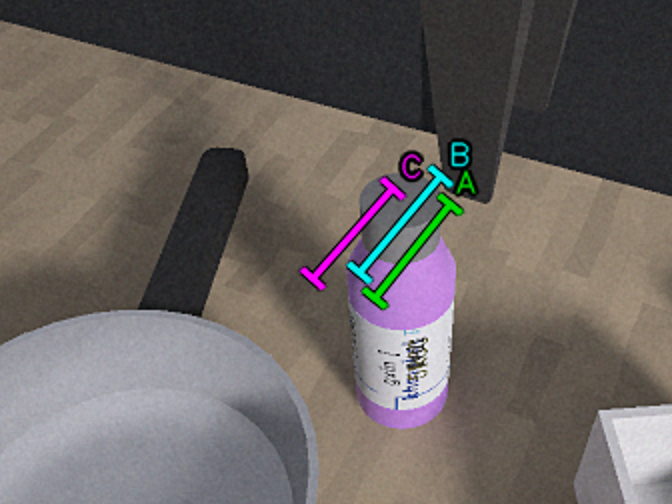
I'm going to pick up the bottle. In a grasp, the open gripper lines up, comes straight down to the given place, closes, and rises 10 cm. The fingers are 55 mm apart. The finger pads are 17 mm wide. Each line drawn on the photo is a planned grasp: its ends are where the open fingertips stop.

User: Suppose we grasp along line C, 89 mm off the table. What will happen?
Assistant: It slips out as the fingers close.
